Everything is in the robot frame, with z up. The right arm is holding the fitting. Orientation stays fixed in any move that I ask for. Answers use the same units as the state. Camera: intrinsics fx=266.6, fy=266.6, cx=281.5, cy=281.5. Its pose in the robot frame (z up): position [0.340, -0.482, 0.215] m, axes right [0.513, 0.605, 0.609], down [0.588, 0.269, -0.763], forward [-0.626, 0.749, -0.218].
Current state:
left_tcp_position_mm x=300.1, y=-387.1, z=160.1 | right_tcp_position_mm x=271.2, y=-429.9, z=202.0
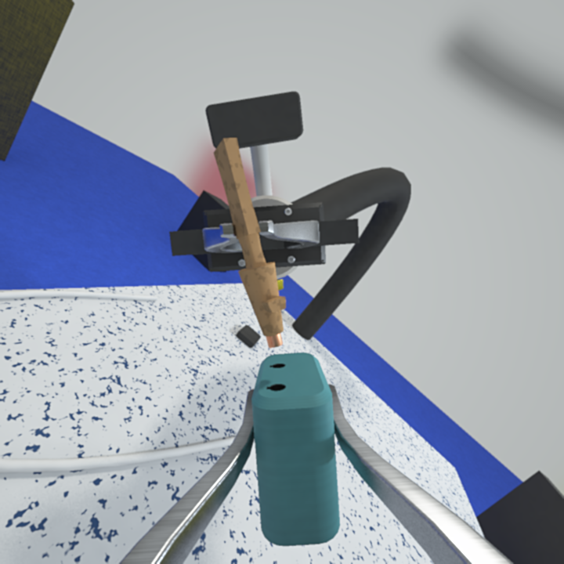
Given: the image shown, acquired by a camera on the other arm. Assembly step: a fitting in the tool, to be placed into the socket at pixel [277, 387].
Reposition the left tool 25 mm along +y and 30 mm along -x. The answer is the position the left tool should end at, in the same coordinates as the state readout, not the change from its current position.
x=270.1, y=-362.1, z=160.1
